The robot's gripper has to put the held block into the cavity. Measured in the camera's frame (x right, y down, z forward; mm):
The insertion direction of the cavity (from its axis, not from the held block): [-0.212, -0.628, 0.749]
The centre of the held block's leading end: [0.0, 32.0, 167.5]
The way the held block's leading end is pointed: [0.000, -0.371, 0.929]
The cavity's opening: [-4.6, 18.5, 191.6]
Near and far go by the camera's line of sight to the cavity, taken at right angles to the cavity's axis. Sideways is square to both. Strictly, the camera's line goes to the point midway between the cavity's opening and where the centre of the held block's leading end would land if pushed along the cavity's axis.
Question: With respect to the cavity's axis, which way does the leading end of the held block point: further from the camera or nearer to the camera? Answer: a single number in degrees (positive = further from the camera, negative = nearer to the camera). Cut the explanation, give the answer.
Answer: 20
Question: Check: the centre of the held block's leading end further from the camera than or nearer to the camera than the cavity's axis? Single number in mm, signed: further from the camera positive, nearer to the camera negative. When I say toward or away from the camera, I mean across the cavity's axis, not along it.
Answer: -5.3
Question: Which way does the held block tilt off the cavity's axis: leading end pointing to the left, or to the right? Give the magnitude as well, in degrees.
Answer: 8° right
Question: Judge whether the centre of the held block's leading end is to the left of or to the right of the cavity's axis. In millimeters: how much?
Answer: 0.4 mm left
